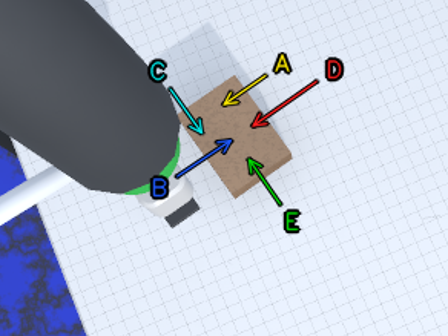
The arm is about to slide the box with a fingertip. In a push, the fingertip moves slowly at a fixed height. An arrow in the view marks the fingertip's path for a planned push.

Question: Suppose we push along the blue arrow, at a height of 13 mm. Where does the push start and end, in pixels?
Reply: From (177, 176) to (230, 140)

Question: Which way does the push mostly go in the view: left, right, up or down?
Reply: right

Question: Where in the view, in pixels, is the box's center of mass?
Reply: (234, 137)

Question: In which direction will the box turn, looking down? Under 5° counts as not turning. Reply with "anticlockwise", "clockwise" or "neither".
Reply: neither
